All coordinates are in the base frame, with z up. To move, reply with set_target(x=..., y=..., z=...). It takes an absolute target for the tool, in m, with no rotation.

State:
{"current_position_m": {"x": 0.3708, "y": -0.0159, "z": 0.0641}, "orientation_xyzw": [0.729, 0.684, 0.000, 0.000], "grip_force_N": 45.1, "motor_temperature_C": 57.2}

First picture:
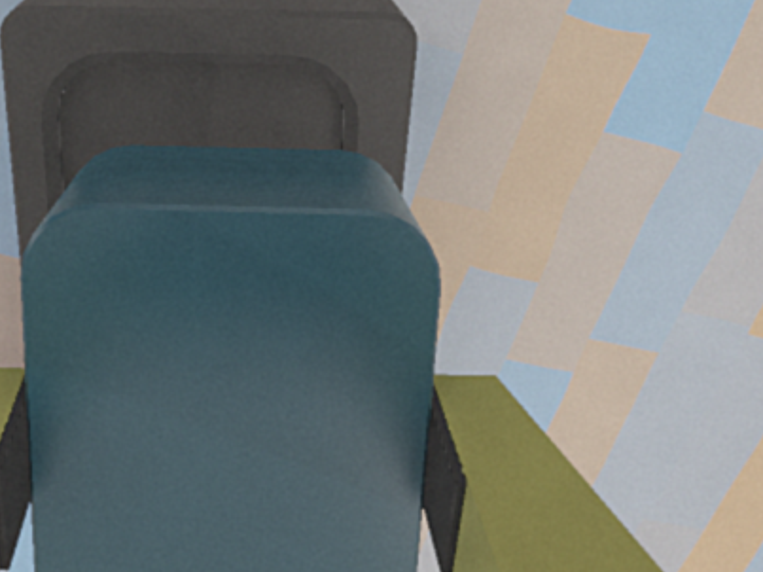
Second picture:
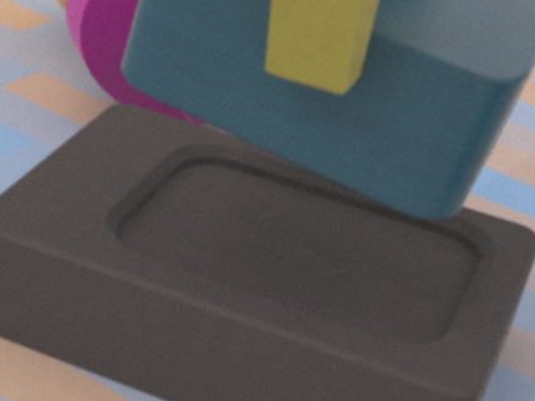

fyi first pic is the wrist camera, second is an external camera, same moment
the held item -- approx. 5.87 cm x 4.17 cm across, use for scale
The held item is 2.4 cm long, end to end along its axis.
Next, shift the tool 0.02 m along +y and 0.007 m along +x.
set_target(x=0.3778, y=0.0041, z=0.0641)
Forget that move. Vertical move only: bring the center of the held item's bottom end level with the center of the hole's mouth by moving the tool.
set_target(x=0.3708, y=-0.0159, z=0.0377)
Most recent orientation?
[0.729, 0.684, 0.000, 0.000]
